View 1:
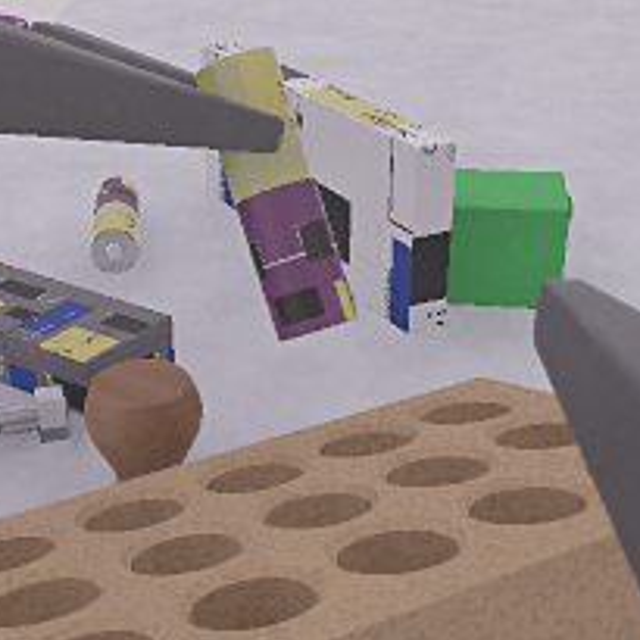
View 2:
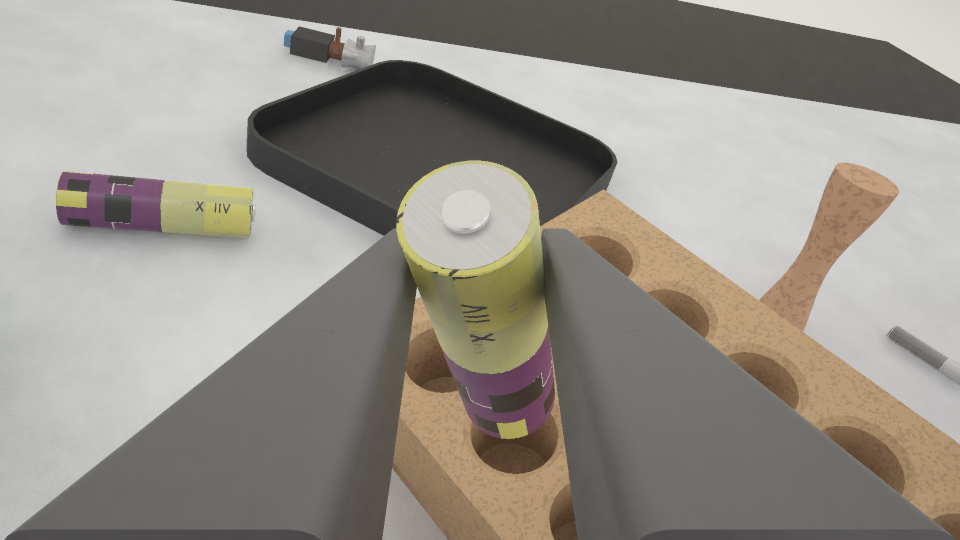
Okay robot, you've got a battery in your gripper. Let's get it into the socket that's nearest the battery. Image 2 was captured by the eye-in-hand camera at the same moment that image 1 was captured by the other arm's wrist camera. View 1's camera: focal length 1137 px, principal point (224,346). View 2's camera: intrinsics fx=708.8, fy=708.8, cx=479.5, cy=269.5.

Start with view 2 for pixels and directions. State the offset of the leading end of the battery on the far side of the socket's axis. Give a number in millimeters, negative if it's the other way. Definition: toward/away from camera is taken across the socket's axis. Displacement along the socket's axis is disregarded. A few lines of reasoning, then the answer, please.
View 2: tip at (509,394), socket at (514,429)
View 1: tip at (318,329), socket at (362,439)
Let g be the gap along the axis, d the offset away from view 2's camera, and s the offset to the right in view 2
s ≈ -1.9 mm
In view 2 it looks 7.6 mm out along the axis: 0.5 g + 0.87 d + 0.01 s = 7.6
In view 1 it looks 28.5 mm out along the axis: 0.96 g - 0.07 d - 0.29 s = 28.5
Solving: g = 28.6 mm, d = -7.7 mm
So: -7.7

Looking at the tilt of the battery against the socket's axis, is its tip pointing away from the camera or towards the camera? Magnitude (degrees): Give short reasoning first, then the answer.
If it were straight, the battery would be seen about 33° from end-on
It's seen about 22° from end-on
Its back end leans 33 - 22 = 11° towards the camera, so its tip points away from the camera
So: Away, 11°

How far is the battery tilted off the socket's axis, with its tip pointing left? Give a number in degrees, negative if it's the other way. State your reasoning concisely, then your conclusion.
Tip at (509,394)
50 mm back along its center line: (482,283)
If it were straight, that would be at (517,240)
The difference has a component of 31.1 px left
At about 5.77 px/mm, that's 31.1 / 5.77 = 5.4 mm
Its back end leans asin(5.4 / 50) = 6° that way, so its tip points right
So: -6

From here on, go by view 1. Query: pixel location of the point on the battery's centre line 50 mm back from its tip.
(258,139)

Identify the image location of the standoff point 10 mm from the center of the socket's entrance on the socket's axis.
(357,401)

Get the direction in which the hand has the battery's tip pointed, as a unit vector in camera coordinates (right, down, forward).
[0.30, 0.95, 0.03]

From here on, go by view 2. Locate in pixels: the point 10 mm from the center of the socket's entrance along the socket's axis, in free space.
(515,409)

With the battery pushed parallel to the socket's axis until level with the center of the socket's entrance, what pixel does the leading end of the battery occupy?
(505,455)

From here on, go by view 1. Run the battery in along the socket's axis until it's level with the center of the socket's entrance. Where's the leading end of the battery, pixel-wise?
(334,438)

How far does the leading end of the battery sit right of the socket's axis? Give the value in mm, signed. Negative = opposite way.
-7.1

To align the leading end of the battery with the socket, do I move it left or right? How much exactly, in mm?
Right, 7.1 mm
